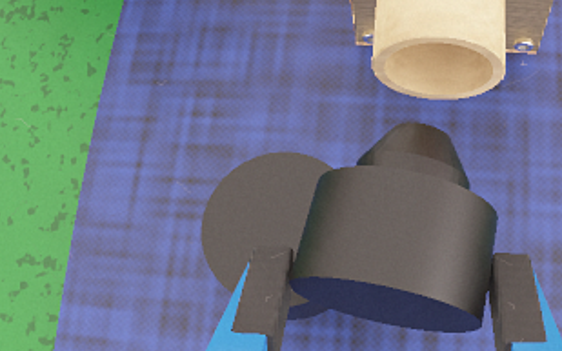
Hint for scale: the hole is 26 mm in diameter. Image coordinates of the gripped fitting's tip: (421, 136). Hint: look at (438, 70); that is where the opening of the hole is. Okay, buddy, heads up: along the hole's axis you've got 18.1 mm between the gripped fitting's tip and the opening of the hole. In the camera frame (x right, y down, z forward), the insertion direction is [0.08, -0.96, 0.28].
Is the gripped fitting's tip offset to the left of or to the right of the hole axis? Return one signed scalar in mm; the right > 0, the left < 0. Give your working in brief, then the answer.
Tip at (421, 136), hole at (438, 70)
Gap along the axis ≈ 18.1 mm
Pushed straight in, it lands at (424, 66)
Its miss has a component of 14.2 px to the left
Scale that way ≈ 4.23 px/mm
Offset = 14.2 / 4.23 = 3.4 mm
So: -3.4
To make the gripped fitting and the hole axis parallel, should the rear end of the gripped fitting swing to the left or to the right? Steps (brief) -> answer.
Tip at (421, 136)
30 mm back along its center line: (394, 262)
If it were straight, that would be at (415, 265)
The difference has a component of 20.8 px to the left
At about 4.69 px/mm, that's 20.8 / 4.69 = 4.4 mm
Its rear end leans asin(4.4 / 30) = 8° that way, so its tip points to the right
So: Right
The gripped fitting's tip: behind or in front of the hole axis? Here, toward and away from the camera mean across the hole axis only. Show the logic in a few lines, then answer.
Tip at (421, 136), hole at (438, 70)
Gap along the axis ≈ 18.1 mm
Pushed straight in, it lands at (424, 66)
Its miss has a component of 3.7 px toward the viewer
Scale that way ≈ 2.02 px/mm
Offset = 3.7 / 2.02 = 1.8 mm
So: In front
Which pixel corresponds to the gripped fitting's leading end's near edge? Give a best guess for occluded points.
(421, 123)
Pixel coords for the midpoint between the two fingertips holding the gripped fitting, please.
(391, 266)
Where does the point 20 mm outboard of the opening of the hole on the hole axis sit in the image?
(435, 147)
